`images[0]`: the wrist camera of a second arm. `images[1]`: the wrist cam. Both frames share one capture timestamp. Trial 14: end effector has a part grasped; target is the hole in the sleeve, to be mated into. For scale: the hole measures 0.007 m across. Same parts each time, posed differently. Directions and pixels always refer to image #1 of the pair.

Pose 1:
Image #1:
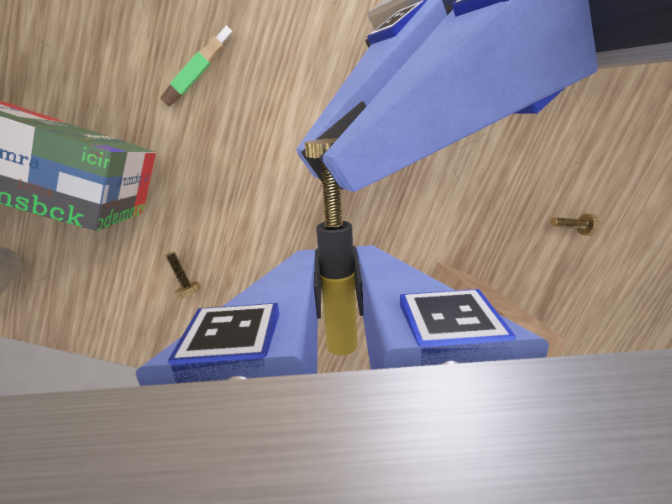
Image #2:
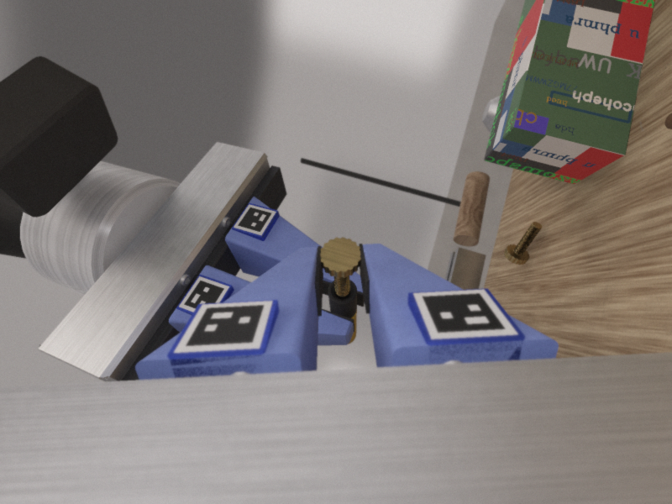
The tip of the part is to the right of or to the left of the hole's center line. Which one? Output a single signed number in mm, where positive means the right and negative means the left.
0.0

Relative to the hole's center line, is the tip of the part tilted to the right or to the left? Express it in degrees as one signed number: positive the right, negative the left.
0.0

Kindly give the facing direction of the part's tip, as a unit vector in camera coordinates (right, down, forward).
[0.06, 0.92, 0.38]

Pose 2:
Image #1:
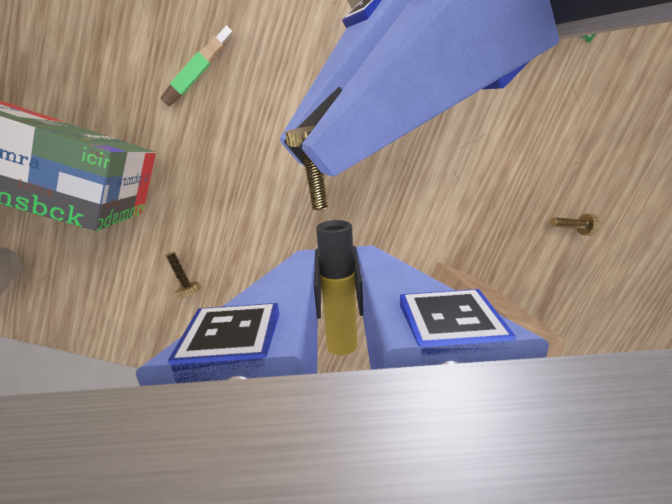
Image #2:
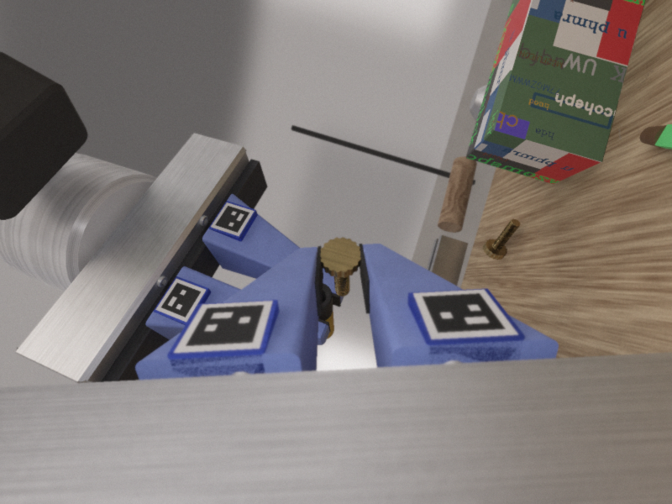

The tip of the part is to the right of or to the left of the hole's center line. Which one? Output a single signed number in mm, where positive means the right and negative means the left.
-4.2

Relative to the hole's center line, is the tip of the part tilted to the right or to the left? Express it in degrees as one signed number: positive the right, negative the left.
4.2

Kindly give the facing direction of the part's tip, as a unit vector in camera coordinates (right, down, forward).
[0.13, 0.89, 0.44]

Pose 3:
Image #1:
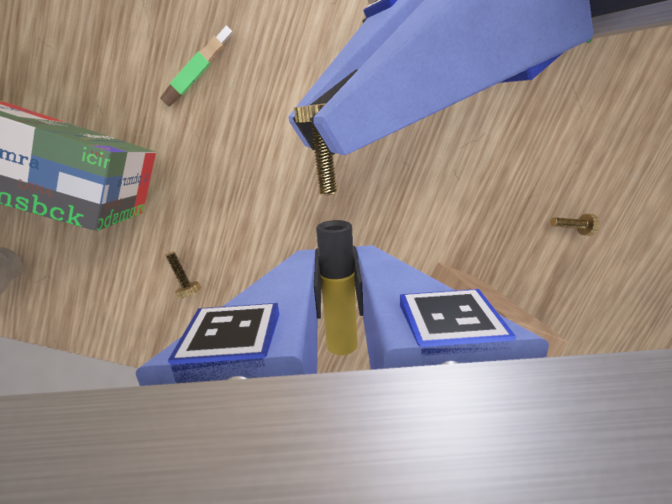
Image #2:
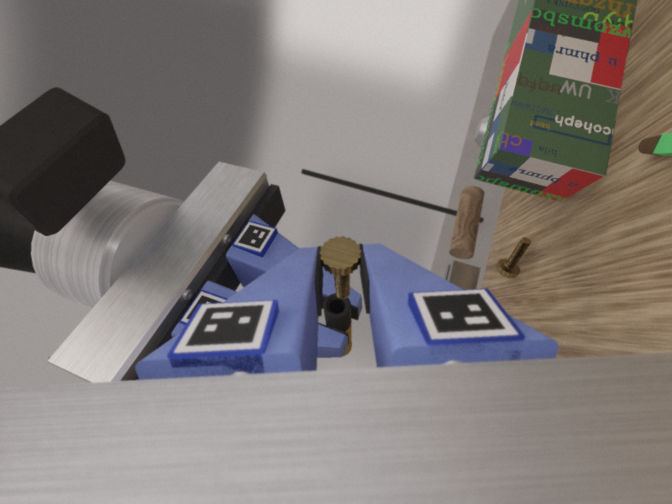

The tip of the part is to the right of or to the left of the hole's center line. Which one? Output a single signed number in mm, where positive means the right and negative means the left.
-1.1

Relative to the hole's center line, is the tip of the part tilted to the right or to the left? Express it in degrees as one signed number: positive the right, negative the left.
2.5

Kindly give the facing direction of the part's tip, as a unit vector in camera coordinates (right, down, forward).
[0.10, 0.91, 0.41]
